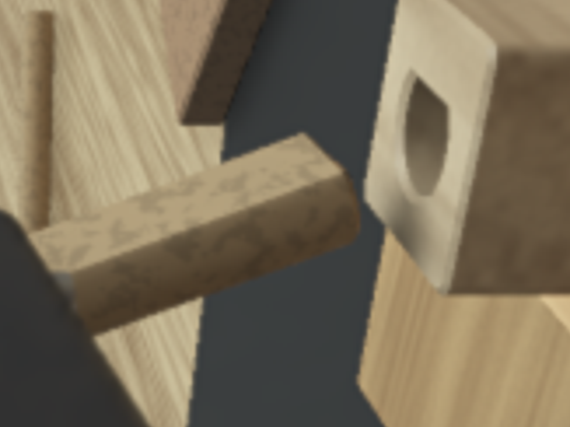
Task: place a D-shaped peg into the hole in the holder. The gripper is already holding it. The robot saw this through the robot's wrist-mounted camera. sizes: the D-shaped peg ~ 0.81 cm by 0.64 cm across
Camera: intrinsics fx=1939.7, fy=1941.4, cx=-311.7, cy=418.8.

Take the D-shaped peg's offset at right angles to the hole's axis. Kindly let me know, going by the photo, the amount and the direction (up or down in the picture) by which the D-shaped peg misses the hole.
Down, 3.2 mm
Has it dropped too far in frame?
Yes
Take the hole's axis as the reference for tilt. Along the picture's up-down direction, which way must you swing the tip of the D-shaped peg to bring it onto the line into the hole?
Downward
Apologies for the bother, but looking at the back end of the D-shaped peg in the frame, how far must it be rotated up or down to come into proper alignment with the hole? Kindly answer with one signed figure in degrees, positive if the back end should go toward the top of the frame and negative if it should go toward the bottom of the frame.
+21°
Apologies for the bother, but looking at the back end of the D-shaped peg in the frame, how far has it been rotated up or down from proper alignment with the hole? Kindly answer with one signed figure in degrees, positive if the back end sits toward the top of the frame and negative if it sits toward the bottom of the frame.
-21°
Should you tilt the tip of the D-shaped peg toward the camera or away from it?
away
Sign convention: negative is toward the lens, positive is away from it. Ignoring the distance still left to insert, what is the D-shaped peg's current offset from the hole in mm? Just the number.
1.1
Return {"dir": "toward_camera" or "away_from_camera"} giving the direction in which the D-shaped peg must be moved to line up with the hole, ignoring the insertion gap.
{"dir": "toward_camera"}
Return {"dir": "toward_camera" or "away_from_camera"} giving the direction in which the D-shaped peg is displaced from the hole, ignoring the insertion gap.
{"dir": "away_from_camera"}
